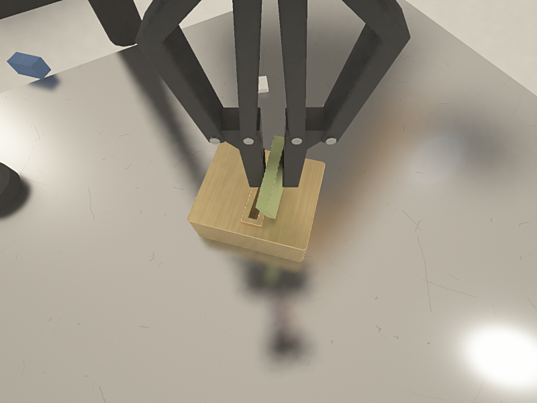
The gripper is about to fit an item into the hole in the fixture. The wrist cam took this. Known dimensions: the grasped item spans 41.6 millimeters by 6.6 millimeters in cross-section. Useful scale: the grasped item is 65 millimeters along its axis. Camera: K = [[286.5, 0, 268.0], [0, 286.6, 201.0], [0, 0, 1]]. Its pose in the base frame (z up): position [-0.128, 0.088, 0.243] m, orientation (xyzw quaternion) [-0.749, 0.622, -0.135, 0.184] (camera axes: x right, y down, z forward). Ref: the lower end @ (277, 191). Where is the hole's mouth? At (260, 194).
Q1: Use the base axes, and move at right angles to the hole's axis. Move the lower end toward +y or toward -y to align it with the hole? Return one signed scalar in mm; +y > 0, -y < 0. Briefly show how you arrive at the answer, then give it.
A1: Move to the right ≈ -13.9 mm, along [0.24, -0.97, 0.00]
Move further from the camera ≈ 2.1 mm, along [0.97, 0.24, 0.00]
y: -13.9 × -0.97 + 2.1 × 0.24 = 14.0 mm
=> 14.0
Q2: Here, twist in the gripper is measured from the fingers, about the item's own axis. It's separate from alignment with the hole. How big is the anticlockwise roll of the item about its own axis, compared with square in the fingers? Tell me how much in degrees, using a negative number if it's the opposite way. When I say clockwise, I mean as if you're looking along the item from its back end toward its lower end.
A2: -14
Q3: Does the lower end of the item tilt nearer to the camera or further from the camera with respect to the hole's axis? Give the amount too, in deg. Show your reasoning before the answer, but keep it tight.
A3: Lower end at (277, 191)
50 mm back along its center line: (272, 178)
If it were straight, that would be at (278, 153)
The difference has a component of 21.8 px nearer to the camera
At about 1.38 px/mm, that's 21.8 / 1.38 = 15.8 mm
Its back end leans asin(15.8 / 50) = 18° that way, so its lower end points further from the camera
=> further, 18 degrees
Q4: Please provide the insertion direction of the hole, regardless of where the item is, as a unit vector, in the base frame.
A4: [0.00, 0.00, -1.00]
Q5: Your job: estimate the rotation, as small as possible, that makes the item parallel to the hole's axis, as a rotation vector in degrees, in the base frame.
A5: [0, 19, 0]
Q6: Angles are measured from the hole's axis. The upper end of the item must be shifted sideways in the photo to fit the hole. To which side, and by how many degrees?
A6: Right, 5°
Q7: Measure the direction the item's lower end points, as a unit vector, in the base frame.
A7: [0.32, 0.00, -0.95]
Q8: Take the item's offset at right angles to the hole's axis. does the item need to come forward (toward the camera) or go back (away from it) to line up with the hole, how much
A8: back, 2.1 mm
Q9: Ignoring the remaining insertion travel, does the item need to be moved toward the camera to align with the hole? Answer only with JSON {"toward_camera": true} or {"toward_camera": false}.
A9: {"toward_camera": false}
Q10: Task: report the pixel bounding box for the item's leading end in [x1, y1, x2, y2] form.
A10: [267, 165, 288, 219]
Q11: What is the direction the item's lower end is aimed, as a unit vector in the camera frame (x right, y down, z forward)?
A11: [0.09, 0.13, 0.99]
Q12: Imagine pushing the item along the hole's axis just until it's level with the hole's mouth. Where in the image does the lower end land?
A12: (277, 196)
